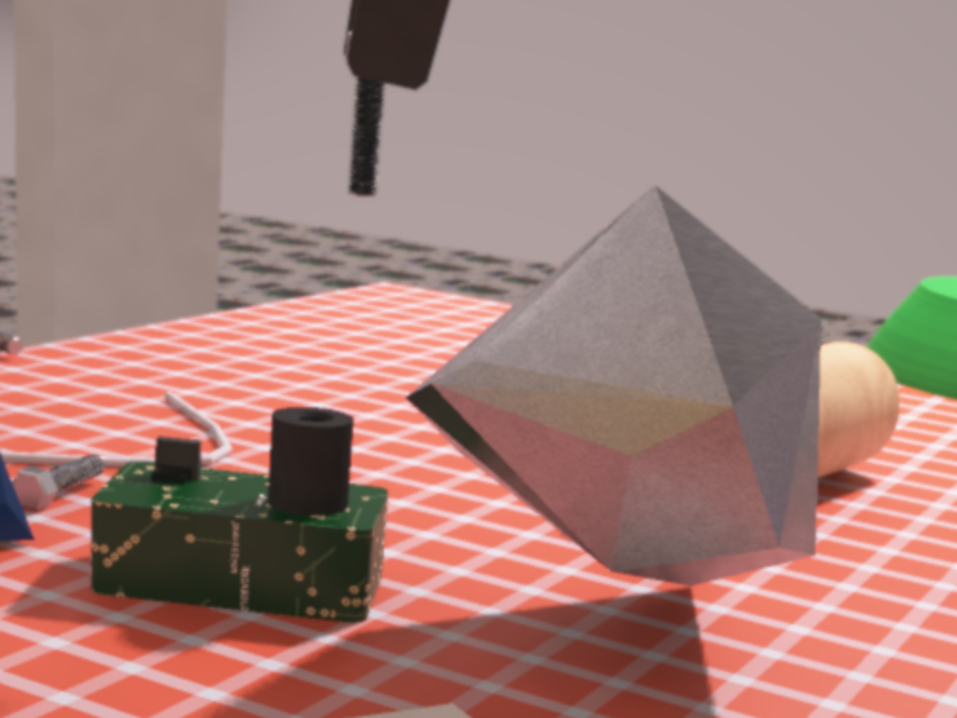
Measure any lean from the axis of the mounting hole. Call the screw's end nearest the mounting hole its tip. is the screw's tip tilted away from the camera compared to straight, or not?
yes
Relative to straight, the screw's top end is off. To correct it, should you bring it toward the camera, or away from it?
away
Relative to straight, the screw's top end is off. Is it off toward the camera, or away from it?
toward
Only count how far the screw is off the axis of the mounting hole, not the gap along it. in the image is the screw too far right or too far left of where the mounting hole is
too far right
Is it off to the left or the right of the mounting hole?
right
